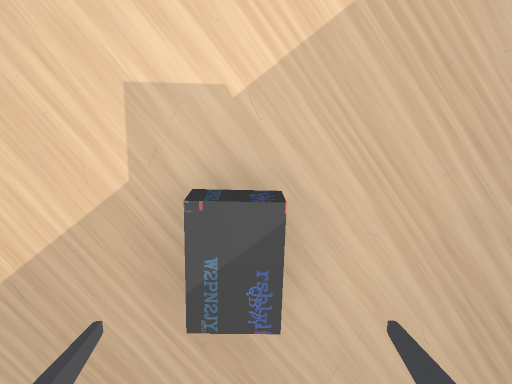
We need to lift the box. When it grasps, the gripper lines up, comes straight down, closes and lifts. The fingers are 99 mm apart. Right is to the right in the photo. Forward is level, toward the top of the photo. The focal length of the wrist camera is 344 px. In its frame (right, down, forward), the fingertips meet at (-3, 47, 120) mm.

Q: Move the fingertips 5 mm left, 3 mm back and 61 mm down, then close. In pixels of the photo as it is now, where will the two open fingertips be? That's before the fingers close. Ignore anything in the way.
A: (142, 260) and (331, 260)

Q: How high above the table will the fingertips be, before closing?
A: 7 mm

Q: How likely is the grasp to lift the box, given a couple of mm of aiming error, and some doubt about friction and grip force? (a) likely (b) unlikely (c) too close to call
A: a

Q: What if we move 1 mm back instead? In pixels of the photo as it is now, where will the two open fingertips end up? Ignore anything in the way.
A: (103, 329) and (386, 328)

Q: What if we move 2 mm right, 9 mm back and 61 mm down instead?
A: (156, 271) and (344, 271)

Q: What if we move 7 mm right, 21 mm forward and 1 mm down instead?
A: (118, 269) and (411, 269)

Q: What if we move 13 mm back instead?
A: (106, 359) and (384, 357)
